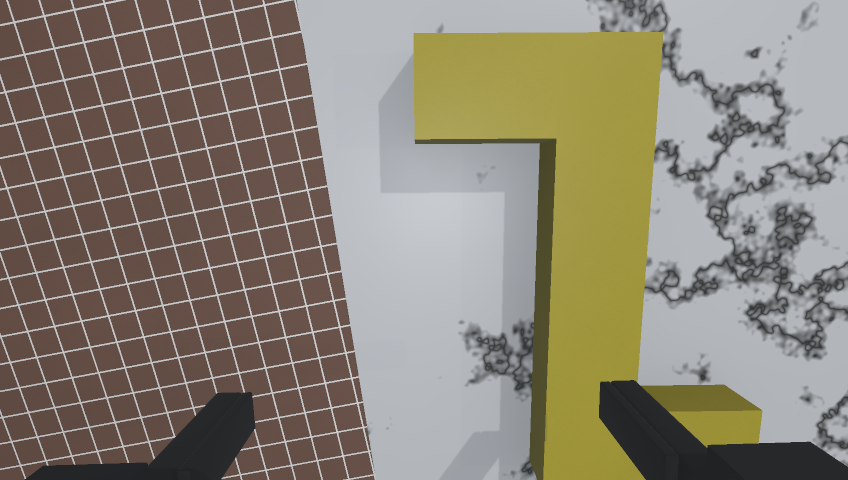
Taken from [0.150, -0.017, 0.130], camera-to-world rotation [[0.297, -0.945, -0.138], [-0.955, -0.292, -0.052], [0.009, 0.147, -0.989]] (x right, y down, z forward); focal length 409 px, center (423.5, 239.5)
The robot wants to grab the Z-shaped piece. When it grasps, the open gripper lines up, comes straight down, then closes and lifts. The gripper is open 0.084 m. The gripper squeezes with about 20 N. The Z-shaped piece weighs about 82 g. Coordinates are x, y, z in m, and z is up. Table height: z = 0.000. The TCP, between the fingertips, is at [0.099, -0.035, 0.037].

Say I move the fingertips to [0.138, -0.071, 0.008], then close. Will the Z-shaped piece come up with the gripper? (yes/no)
yes
